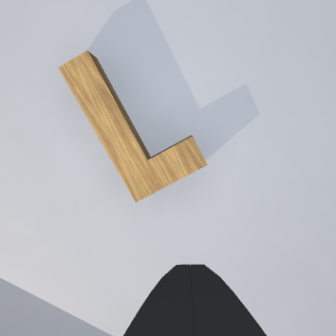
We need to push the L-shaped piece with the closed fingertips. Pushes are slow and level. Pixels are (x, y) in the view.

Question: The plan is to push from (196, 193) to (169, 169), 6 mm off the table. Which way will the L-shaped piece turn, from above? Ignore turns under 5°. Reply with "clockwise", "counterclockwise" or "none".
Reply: none
